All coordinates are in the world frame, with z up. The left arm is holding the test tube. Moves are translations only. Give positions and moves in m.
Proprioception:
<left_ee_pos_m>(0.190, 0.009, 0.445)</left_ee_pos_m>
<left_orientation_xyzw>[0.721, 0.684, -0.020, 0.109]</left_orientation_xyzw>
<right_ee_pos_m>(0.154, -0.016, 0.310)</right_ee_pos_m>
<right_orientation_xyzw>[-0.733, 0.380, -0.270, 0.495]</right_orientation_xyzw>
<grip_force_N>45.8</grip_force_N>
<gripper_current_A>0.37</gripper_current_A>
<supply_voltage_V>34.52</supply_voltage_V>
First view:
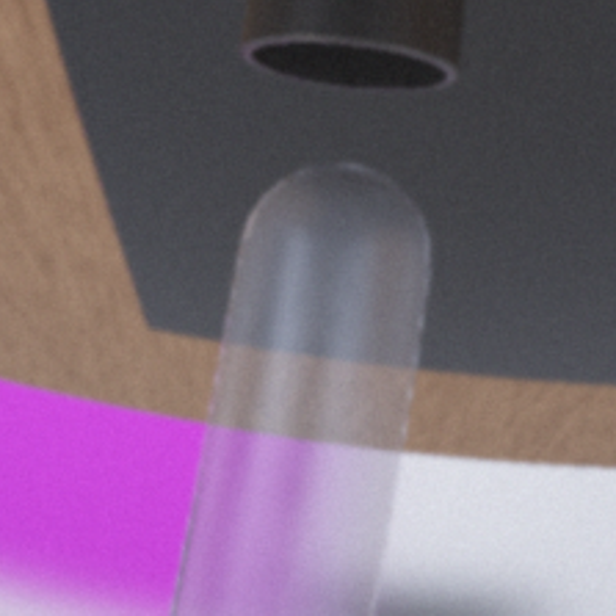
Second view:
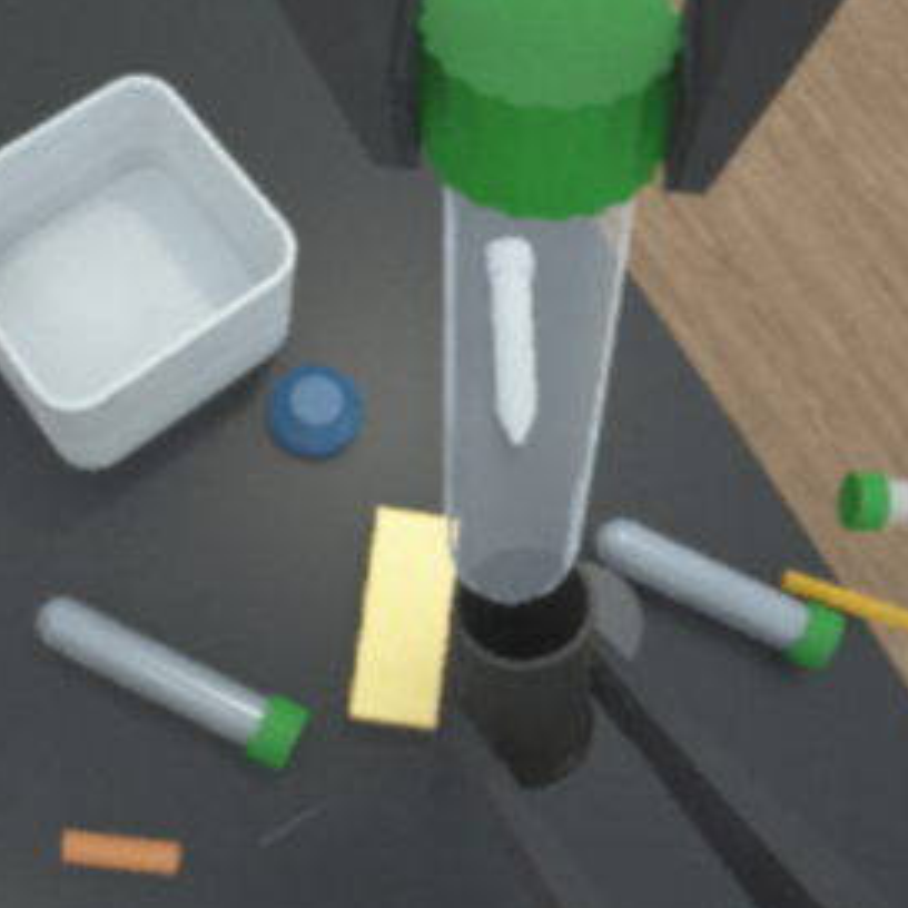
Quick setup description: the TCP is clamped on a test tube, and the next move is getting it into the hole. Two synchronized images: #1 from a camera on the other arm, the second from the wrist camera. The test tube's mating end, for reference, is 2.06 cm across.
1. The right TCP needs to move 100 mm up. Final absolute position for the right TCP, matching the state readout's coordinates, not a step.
(0.154, -0.016, 0.410)
